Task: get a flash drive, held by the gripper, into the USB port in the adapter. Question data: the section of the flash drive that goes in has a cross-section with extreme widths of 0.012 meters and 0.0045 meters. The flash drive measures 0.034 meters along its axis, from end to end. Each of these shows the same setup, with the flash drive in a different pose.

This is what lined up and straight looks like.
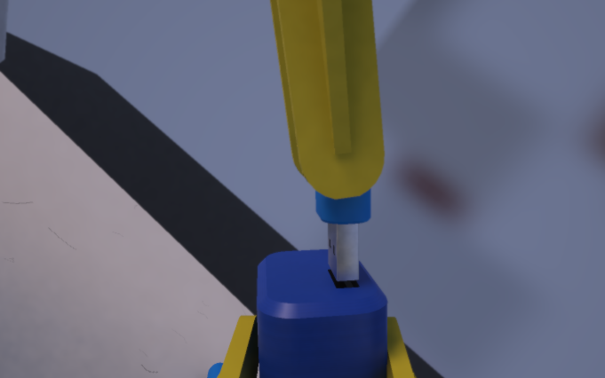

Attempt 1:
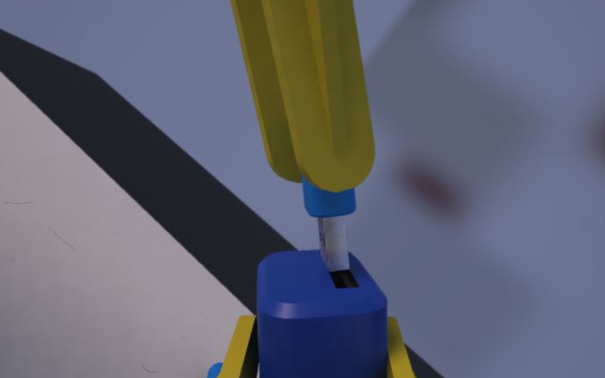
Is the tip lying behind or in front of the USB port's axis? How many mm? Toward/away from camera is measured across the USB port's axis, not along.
Behind, 4.4 mm
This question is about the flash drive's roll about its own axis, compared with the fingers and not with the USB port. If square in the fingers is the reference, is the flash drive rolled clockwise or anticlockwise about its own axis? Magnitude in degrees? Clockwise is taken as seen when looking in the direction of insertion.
Clockwise, 15.8 deg
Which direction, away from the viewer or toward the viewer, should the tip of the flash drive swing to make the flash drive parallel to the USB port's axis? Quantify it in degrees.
Toward, 0.8 deg
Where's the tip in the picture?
(334, 262)
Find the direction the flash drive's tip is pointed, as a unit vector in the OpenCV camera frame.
[0.09, 0.98, 0.15]
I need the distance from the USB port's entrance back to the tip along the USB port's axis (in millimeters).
1.9 mm

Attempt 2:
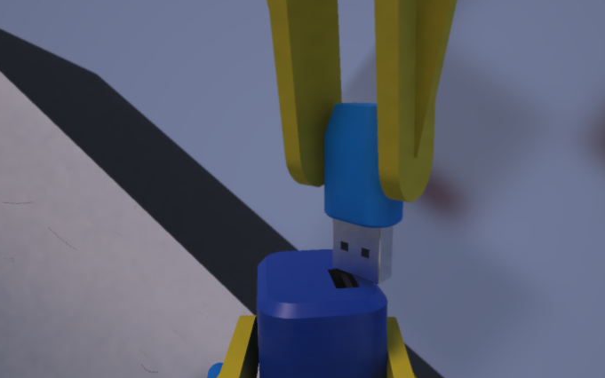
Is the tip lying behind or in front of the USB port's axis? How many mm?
In front, 2.3 mm
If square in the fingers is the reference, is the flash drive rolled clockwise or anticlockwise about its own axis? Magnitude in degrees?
Clockwise, 8.4 deg
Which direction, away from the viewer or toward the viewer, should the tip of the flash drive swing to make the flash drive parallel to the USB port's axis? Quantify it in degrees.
Toward, 6.4 deg
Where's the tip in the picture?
(361, 272)
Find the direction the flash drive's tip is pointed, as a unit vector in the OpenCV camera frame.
[0.00, 0.97, 0.25]
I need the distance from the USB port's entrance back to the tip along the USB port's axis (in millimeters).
2.0 mm

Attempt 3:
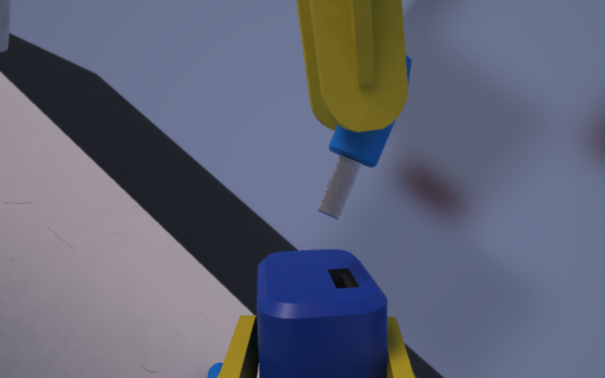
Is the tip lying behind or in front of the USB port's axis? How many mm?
In front, 0.3 mm
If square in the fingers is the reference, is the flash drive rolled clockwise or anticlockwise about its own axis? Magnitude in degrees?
Clockwise, 10.2 deg
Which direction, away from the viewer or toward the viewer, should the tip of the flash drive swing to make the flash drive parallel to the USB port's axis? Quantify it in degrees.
Away, 5.4 deg
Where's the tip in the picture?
(328, 212)
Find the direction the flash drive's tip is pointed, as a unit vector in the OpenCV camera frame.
[-0.38, 0.92, 0.06]
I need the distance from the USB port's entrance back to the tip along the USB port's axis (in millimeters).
14.2 mm

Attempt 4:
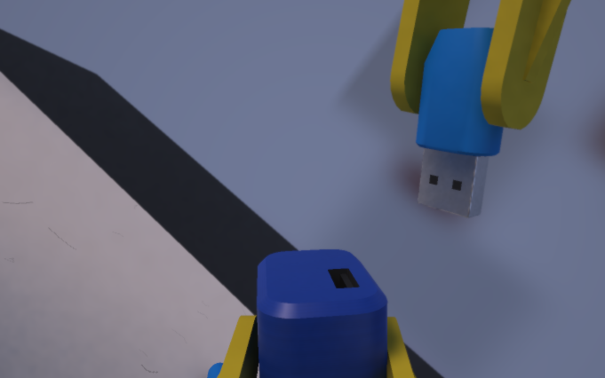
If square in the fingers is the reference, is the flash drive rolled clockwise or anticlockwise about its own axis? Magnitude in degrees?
Anticlockwise, 1.0 deg
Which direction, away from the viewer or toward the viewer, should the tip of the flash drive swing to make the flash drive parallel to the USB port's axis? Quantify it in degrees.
Toward, 4.5 deg
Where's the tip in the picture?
(447, 209)
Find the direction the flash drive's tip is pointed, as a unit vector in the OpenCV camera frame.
[-0.06, 0.97, 0.23]
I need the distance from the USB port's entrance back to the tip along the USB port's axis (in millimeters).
15.0 mm

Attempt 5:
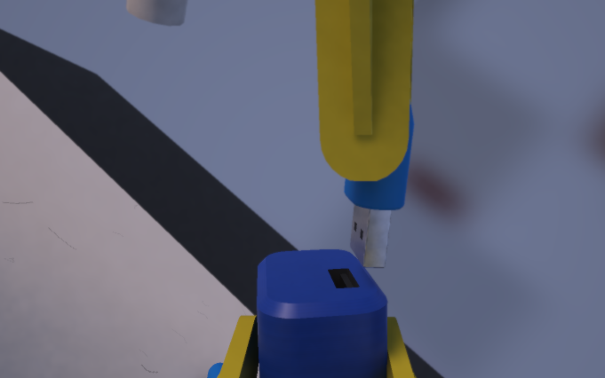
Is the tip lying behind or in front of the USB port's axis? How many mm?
In front, 1.5 mm
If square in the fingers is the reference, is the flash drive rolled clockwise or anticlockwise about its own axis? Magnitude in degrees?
Anticlockwise, 20.7 deg
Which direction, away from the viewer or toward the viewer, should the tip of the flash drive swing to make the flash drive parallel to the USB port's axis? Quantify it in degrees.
Toward, 3.2 deg
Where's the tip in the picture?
(366, 257)
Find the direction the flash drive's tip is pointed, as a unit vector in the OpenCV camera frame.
[-0.08, 0.98, 0.21]
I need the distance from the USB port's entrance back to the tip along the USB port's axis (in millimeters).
5.0 mm

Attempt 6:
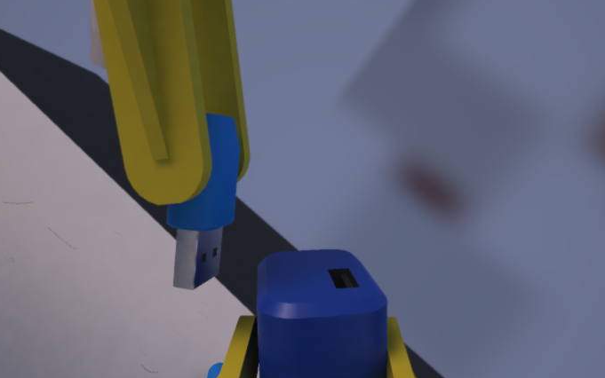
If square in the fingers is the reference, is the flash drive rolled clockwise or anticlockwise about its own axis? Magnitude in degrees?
Clockwise, 0.2 deg
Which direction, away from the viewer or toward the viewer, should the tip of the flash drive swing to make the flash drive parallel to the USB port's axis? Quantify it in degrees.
Away, 1.2 deg
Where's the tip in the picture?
(197, 280)
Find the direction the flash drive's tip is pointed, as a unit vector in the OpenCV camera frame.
[-0.11, 0.99, 0.11]
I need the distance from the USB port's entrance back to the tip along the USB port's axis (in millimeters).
0.7 mm
